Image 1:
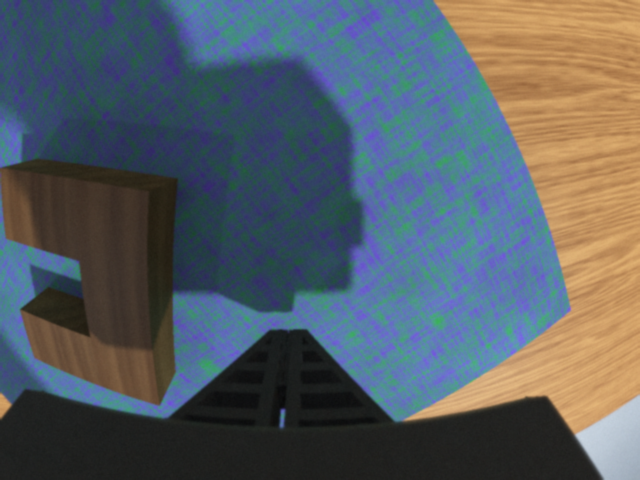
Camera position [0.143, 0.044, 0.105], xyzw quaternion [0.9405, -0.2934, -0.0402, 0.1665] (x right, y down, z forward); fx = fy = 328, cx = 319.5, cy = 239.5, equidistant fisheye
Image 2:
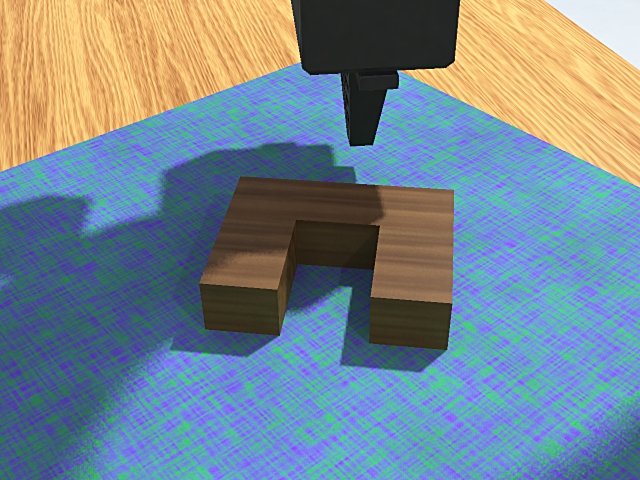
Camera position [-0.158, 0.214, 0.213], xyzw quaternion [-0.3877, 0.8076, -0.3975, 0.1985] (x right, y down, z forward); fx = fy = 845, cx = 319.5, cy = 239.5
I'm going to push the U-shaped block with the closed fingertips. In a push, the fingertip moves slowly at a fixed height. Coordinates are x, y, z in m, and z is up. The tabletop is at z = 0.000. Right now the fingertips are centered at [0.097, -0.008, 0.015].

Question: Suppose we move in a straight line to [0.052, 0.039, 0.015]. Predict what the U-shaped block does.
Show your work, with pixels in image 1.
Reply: The push goes from [289, 341] to [116, 301].
In image 1, it goes mostly left.
The center of mass is at [93, 286]. Projected to the push's height, it's at [87, 291].
The push's line passes through the center of mass.
Pushing left, through the center of mass, slides it with almost no turn.
Answer: It slides along with almost no turn.
